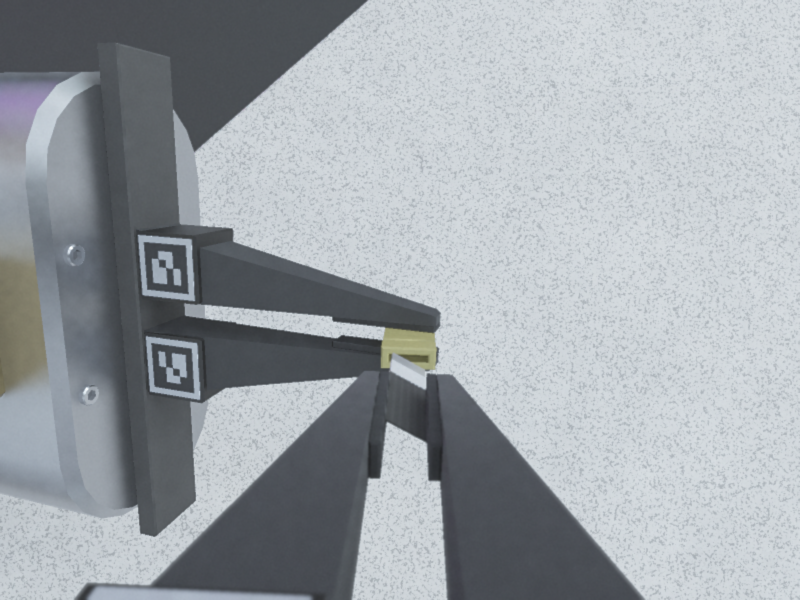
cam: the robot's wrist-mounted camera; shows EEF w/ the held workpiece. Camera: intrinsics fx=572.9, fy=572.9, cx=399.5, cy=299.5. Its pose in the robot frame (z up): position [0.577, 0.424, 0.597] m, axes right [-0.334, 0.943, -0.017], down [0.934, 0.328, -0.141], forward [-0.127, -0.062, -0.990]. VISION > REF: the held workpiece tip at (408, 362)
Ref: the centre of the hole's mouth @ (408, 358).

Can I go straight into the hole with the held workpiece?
No. Twist the held workpiece 27.7° counterclockwise, as seen from its back end. Move the held workpiece 2 mm away from the camera. Then slide it straight in.
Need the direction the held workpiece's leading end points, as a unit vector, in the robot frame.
[-0.35, -0.11, -0.93]
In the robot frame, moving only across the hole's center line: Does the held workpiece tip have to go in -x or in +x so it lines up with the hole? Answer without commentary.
+x
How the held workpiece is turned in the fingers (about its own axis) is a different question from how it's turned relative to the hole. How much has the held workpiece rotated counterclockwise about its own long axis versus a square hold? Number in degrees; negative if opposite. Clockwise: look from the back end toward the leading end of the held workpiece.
-27.7
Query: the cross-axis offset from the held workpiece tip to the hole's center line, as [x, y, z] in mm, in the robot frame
[1.6, 0.5, -0.7]
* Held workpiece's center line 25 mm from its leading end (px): (406, 417)
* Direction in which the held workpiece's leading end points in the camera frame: [0.03, -0.24, 0.97]
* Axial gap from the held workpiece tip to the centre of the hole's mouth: 7 mm
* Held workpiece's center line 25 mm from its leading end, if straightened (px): (406, 417)
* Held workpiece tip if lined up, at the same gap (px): (408, 370)
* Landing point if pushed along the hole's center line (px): (408, 350)
